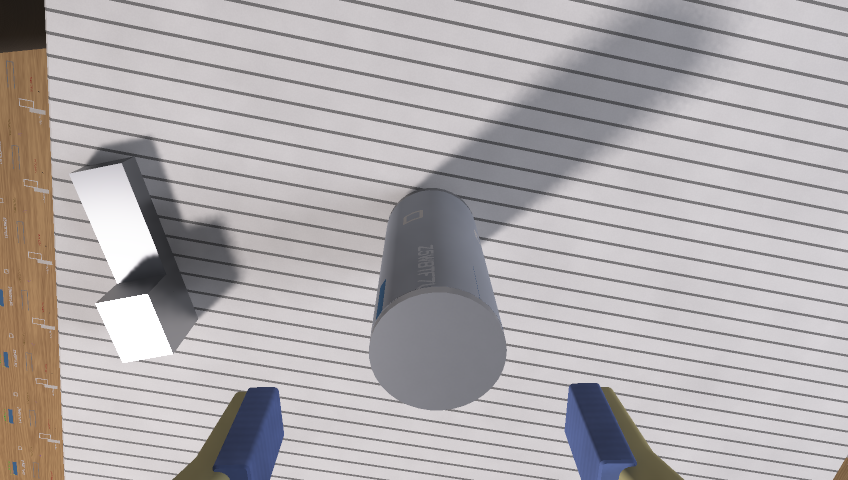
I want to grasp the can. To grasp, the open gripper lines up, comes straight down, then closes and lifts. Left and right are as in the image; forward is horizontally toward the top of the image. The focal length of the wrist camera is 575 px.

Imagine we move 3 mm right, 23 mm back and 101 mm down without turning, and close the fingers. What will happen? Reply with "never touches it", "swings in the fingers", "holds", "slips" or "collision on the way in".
holds

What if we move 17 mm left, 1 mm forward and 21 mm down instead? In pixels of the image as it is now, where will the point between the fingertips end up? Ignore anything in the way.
[362, 357]

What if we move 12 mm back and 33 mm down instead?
[422, 371]

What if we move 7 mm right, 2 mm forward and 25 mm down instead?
[446, 346]

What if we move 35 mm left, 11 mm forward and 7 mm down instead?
[282, 356]

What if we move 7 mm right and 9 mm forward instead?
[452, 380]

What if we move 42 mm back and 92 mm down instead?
[422, 351]

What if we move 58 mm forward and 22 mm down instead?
[423, 155]
